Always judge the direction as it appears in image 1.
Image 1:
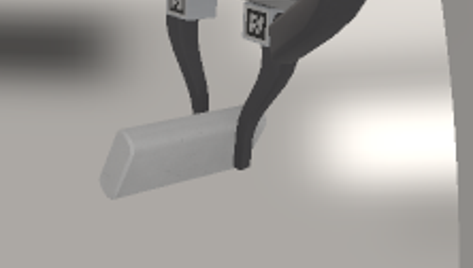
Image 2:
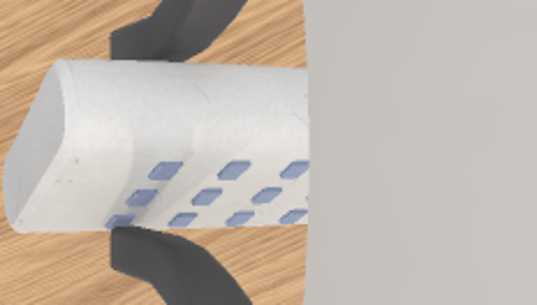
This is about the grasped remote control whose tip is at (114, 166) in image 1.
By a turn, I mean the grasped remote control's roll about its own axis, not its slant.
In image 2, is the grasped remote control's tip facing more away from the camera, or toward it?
away
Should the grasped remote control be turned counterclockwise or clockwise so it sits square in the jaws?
counterclockwise
